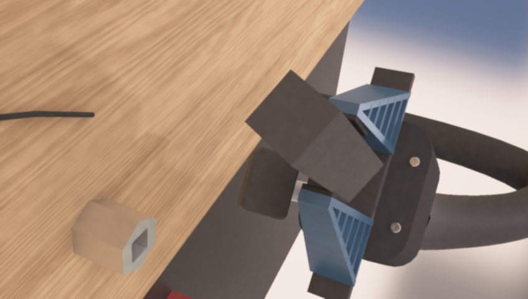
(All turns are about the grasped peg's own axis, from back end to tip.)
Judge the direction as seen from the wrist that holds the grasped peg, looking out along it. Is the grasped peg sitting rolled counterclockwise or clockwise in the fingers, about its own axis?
Counterclockwise
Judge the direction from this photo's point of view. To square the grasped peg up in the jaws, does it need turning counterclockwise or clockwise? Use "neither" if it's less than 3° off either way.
Counterclockwise
